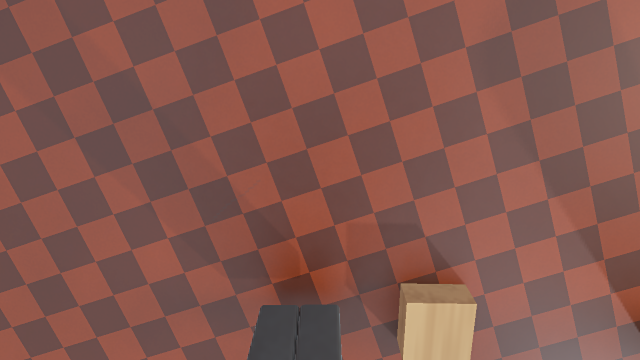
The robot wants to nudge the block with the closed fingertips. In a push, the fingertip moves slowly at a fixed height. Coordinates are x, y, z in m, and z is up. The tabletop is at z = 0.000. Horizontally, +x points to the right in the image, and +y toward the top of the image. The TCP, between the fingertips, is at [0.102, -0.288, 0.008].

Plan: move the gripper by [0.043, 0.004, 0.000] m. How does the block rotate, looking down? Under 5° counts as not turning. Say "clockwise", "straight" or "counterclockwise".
clockwise
